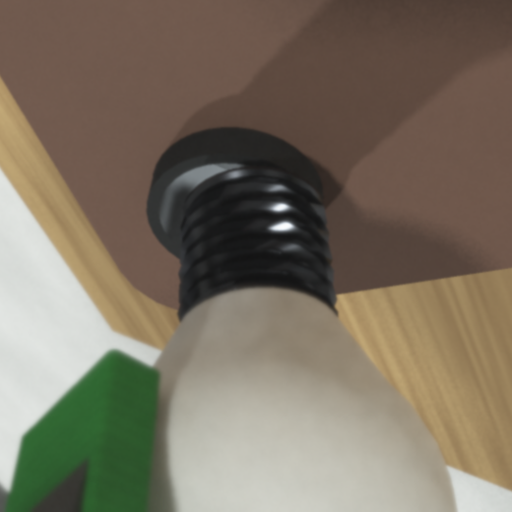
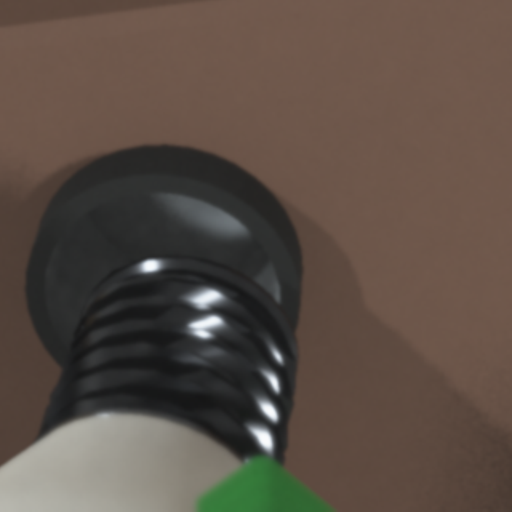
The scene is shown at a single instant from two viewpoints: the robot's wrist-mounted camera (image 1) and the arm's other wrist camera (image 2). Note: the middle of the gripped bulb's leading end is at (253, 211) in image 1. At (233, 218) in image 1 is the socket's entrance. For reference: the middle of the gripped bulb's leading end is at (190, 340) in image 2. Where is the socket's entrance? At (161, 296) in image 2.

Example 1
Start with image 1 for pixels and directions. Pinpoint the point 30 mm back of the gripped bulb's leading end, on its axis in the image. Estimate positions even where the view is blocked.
(264, 453)
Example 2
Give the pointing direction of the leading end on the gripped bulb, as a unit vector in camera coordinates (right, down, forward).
[-0.05, -0.71, 0.70]
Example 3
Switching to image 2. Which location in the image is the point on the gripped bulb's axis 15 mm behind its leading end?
(150, 491)
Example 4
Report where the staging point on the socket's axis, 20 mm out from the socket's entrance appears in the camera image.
(128, 473)
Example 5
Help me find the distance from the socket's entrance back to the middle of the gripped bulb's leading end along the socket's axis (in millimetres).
1 mm
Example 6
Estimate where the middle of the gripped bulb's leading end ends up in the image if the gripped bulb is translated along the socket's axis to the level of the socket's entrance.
(191, 330)
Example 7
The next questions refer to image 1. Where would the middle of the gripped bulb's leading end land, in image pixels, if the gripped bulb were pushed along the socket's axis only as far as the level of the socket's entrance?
(254, 204)
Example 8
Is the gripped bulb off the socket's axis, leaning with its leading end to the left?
Yes
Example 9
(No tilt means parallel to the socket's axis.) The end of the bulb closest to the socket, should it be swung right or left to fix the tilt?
It should be swung right.
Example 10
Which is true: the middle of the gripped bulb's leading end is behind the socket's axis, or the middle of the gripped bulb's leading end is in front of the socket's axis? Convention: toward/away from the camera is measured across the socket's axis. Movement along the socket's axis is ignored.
In front
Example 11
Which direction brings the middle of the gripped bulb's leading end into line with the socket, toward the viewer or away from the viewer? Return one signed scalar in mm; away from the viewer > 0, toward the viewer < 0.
3
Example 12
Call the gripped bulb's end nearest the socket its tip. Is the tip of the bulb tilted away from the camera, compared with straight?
No
